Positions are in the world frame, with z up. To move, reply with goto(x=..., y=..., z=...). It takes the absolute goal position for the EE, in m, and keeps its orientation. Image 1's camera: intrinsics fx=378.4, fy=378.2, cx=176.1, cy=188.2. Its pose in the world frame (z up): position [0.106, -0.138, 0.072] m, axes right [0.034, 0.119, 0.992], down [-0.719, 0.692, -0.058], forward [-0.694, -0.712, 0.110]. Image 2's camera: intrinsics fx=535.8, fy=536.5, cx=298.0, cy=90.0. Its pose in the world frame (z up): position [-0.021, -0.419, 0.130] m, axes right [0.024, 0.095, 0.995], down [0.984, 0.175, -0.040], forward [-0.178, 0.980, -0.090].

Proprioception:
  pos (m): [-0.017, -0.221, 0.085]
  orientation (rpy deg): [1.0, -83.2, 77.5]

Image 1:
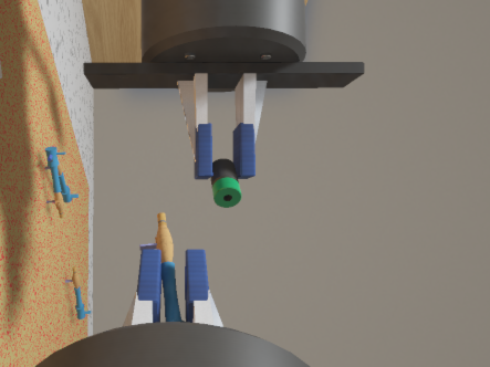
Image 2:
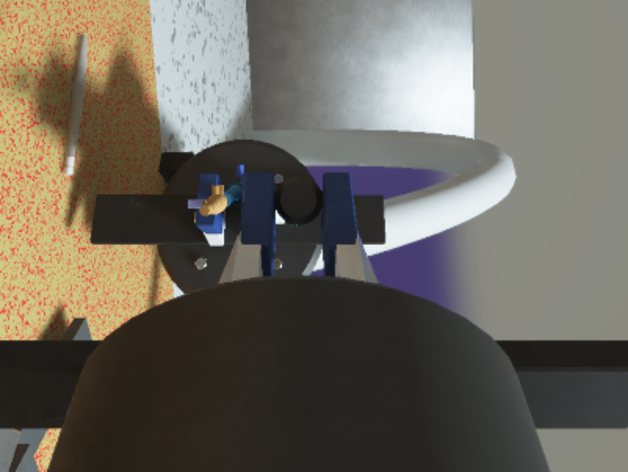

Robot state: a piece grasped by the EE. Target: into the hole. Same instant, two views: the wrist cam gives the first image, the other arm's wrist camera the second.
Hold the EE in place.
goto(x=-0.017, y=-0.221, z=0.085)
